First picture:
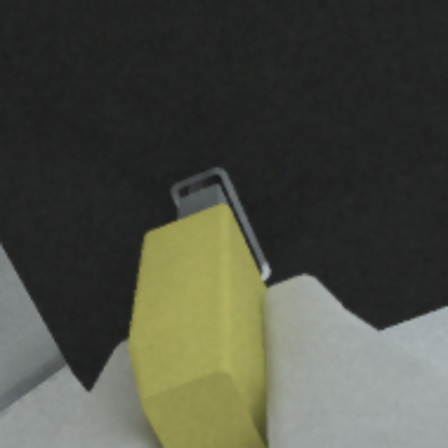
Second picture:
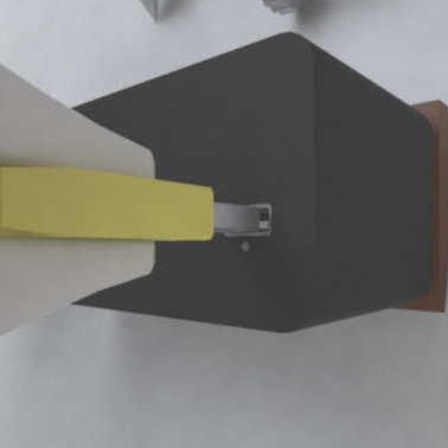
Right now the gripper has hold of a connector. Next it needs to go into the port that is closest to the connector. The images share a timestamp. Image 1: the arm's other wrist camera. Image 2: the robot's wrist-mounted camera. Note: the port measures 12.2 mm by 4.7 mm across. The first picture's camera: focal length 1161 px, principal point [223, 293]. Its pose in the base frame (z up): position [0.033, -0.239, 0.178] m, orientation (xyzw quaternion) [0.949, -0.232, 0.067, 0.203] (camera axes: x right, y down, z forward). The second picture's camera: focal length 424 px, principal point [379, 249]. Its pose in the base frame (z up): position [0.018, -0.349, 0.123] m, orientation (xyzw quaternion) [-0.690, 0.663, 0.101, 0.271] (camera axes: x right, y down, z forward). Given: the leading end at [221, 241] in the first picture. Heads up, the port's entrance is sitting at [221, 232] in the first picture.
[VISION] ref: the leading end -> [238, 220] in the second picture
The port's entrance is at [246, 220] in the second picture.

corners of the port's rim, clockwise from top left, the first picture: [176, 189], [219, 172], [264, 273], [223, 289]
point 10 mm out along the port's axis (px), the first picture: [221, 274]
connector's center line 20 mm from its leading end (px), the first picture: [221, 336]
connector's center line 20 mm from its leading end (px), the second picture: [135, 212]
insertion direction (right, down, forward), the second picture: [0.51, 0.00, 0.86]
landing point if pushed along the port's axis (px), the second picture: [247, 220]
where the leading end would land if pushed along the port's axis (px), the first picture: [221, 233]
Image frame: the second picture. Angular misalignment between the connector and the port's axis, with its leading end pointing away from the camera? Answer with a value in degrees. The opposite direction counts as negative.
0
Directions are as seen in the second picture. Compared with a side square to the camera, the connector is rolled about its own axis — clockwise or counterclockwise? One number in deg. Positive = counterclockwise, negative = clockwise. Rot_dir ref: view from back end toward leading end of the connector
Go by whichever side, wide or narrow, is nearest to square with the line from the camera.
5
